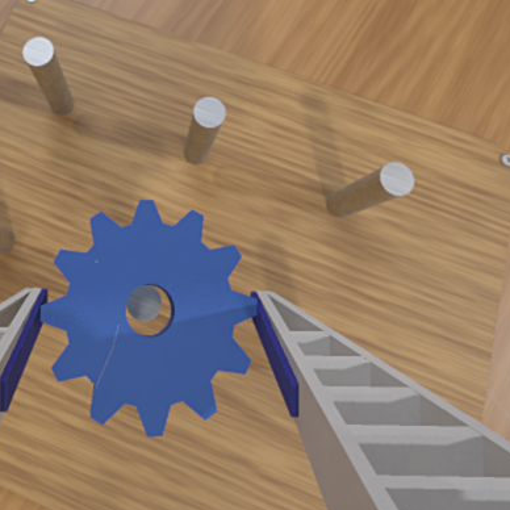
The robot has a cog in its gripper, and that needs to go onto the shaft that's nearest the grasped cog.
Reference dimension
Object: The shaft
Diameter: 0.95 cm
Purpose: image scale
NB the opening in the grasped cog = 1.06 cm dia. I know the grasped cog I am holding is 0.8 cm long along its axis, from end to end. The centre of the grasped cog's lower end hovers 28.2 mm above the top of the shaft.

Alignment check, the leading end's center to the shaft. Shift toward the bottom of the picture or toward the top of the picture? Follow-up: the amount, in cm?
0.1 cm up
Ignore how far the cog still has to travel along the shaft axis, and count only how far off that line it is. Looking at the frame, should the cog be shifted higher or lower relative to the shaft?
Higher
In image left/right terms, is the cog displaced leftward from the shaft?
No
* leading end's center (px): (147, 309)
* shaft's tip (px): (143, 302)
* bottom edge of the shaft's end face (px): (143, 321)
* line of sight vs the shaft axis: 1°
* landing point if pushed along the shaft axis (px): (147, 306)
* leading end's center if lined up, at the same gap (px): (142, 304)
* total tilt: 5°
